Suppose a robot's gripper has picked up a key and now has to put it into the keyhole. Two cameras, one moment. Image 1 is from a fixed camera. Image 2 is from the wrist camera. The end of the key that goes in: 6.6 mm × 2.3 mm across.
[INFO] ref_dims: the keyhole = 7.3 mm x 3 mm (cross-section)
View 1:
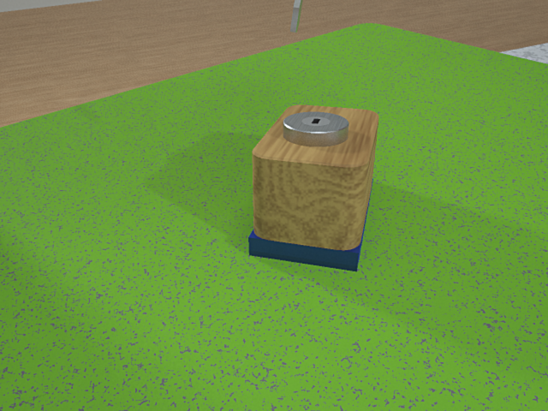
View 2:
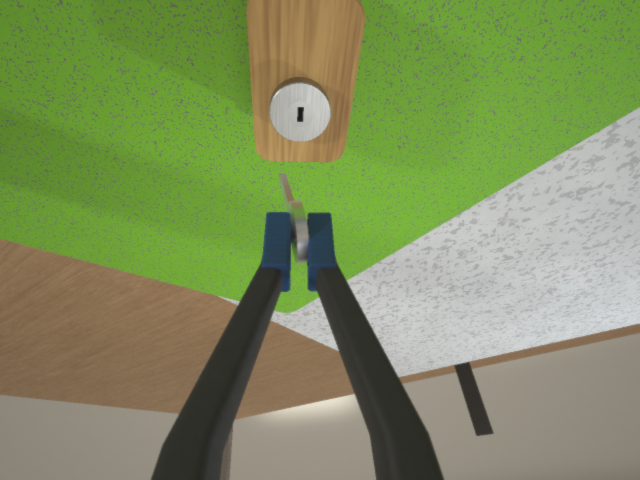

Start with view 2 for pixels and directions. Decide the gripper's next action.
Tilt the key's back end 7° left and 10° away from the camera, pivoting on its tip. Turn it 2° clockwise, as seen from its back end. Shift the key 0.99 cm right and 0.78 cm towards the camera. Then guide it straight in.
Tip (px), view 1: [293, 32]
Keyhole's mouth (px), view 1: [315, 121]
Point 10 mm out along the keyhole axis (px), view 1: [316, 99]
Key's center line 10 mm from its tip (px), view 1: [297, 5]
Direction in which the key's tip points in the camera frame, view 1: [-0.15, 0.93, 0.33]
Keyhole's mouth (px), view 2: [300, 114]
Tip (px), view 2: [282, 177]
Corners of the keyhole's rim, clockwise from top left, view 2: [297, 106], [303, 107], [303, 121], [297, 121]
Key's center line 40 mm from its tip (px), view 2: [298, 232]
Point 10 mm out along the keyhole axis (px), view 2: [301, 124]
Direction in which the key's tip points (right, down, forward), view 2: [-0.22, -0.58, 0.78]
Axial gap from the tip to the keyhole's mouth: 3.88 cm
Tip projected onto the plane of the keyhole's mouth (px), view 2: [280, 130]
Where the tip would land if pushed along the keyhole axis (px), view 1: [291, 125]
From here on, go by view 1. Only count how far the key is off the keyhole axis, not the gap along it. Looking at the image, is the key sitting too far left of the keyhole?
Yes
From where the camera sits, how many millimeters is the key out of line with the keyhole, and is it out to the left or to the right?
10.7 mm, to the left
